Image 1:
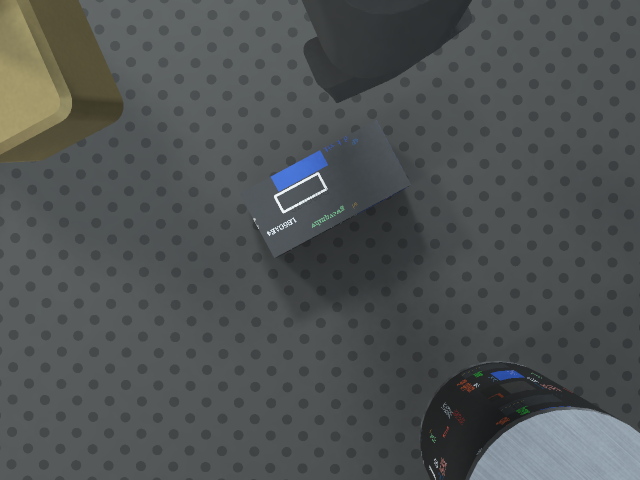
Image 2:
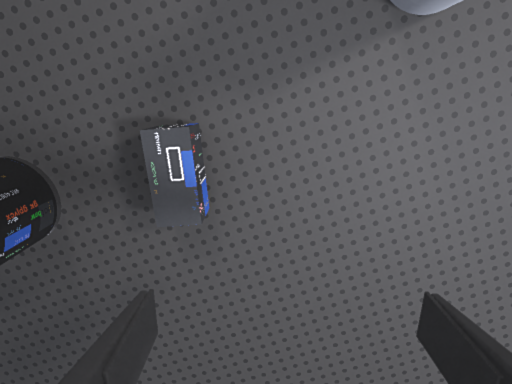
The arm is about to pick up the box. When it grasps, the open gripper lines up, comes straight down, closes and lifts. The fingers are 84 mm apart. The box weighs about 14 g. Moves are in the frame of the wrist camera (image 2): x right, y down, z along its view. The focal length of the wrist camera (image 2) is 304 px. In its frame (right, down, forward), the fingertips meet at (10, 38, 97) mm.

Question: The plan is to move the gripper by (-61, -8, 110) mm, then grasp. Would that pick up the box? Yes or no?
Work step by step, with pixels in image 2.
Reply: Open fingertips: (119, 237) and (243, 238)
Their height above the table: 22 mm
Way in: clear.
Between the pads: nothing. They close 3 mm to the side of it.
Answer: No

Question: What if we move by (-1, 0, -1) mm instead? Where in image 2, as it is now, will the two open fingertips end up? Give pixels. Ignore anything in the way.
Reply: (151, 312) and (417, 315)

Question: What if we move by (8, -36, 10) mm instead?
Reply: (188, 198) and (426, 200)
